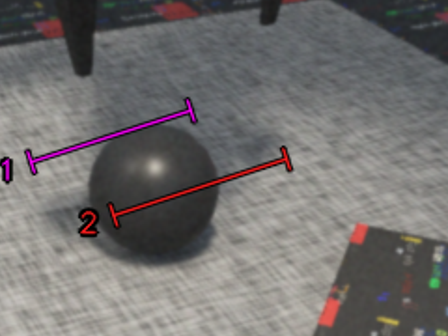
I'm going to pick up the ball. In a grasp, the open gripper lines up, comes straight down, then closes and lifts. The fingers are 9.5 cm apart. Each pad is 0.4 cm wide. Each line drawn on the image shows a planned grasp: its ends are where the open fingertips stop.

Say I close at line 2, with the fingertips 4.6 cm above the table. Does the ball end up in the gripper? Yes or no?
No
